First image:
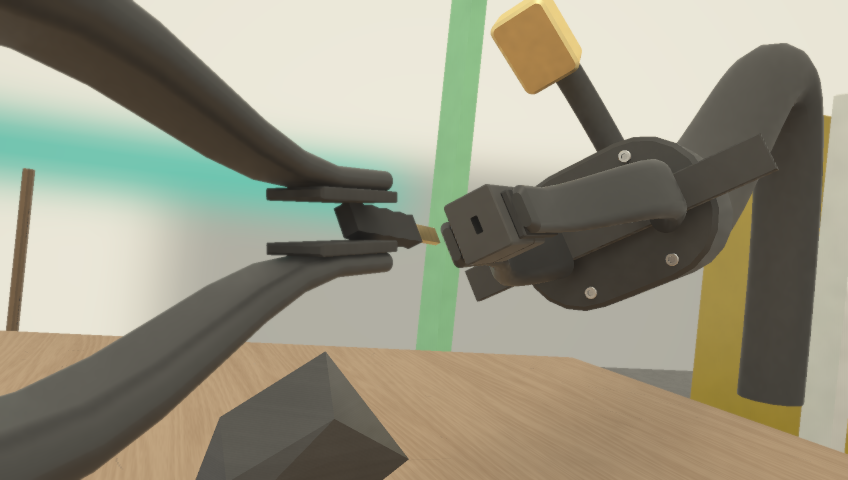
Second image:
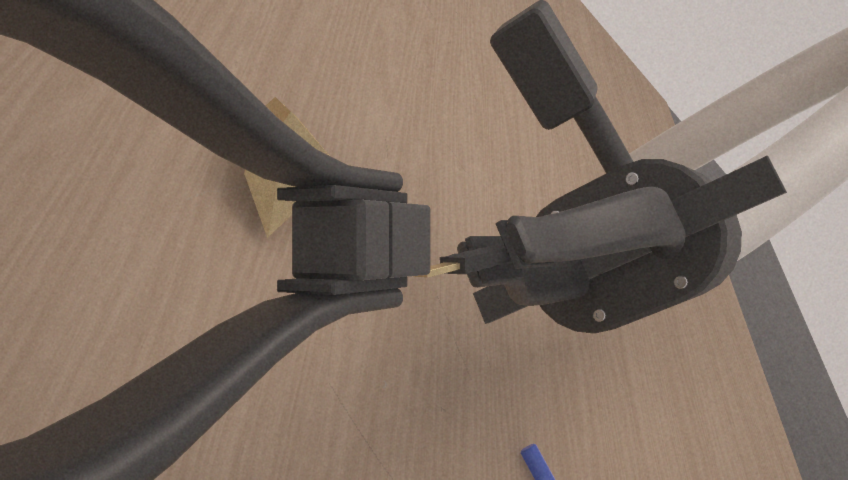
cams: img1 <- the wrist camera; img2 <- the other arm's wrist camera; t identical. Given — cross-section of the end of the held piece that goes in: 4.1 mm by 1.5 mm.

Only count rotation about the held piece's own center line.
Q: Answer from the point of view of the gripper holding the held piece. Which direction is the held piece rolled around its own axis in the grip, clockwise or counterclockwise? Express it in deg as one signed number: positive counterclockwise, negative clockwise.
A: 25

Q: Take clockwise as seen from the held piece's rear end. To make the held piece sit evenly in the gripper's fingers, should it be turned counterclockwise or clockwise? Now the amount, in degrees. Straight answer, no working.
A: 25° clockwise

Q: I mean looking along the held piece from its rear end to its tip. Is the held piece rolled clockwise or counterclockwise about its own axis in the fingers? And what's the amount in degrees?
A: 25° counterclockwise

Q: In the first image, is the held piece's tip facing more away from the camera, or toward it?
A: Away

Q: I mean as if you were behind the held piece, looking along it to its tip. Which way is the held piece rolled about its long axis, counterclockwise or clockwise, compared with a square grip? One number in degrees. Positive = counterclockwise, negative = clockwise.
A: 25
